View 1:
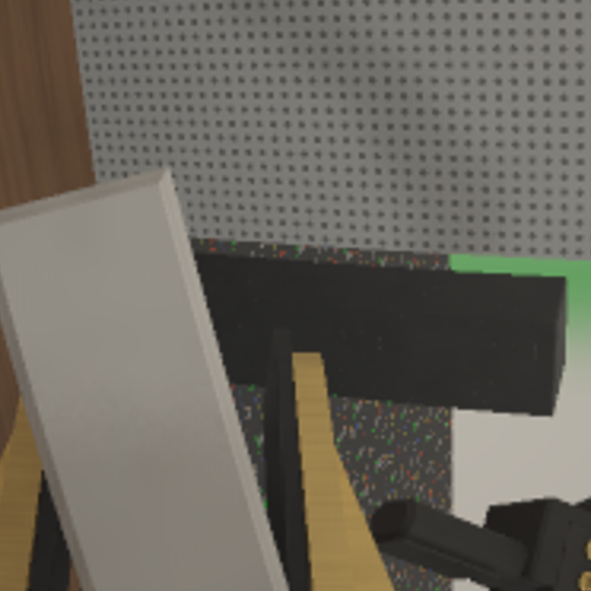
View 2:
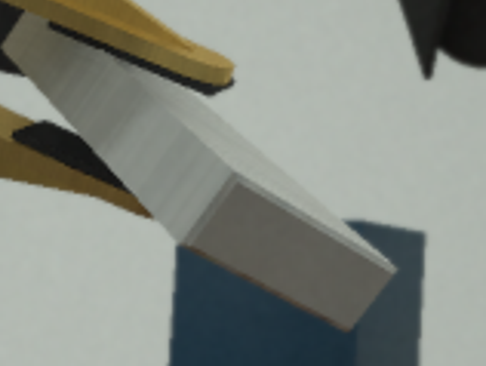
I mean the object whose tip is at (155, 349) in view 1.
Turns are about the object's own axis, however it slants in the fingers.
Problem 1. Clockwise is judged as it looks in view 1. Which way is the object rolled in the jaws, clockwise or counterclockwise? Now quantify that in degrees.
Counterclockwise, 17°

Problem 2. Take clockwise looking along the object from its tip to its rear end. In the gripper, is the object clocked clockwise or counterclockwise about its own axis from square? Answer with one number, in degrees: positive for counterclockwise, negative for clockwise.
-17

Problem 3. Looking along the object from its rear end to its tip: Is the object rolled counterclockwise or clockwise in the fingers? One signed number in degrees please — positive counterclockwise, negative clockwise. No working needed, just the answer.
17

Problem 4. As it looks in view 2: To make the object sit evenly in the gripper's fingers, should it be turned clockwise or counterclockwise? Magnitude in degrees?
Counterclockwise, 17°
